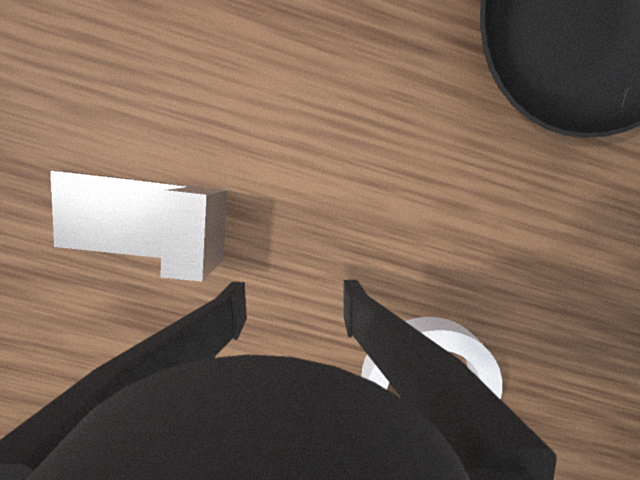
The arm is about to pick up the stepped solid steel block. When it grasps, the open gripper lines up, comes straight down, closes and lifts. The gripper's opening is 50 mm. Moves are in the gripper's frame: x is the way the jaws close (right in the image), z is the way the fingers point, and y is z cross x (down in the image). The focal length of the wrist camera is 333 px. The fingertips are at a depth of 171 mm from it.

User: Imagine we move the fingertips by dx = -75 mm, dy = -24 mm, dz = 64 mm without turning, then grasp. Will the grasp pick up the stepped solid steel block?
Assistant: Yes

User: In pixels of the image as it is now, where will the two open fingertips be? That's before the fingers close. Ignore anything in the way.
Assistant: (151, 233) and (225, 232)

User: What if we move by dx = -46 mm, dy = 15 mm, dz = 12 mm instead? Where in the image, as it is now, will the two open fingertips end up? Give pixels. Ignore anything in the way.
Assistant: (168, 319) and (258, 317)

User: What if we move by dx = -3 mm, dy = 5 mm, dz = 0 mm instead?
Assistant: (241, 310) and (337, 308)

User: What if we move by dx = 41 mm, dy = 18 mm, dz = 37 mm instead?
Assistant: (323, 304) and (401, 302)

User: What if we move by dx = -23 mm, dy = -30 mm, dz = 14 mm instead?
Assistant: (204, 238) and (297, 236)

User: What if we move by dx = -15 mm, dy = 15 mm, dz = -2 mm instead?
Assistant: (217, 329) and (314, 327)

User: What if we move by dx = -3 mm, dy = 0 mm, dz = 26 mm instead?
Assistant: (249, 283) and (334, 282)

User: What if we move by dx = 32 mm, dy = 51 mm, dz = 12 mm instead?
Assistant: (309, 373) and (395, 371)

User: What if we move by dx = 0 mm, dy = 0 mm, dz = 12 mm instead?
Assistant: (250, 292) and (341, 290)
